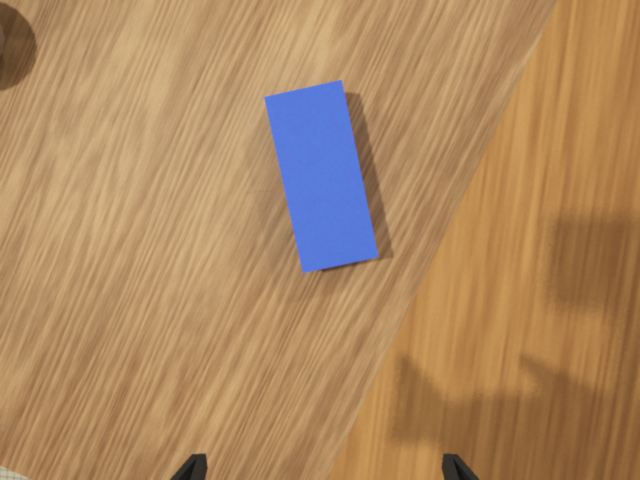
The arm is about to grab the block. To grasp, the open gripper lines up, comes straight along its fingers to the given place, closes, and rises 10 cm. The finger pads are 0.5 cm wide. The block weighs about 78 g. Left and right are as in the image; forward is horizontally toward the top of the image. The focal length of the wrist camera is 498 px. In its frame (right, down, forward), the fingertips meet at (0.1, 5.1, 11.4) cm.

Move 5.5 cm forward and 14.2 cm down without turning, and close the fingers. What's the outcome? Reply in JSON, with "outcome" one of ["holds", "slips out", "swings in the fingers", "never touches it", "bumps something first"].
{"outcome": "holds"}

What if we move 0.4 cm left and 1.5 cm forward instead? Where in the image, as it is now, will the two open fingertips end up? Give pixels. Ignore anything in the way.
(189, 395) and (427, 395)

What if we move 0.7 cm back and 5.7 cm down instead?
(245, 394) and (402, 393)
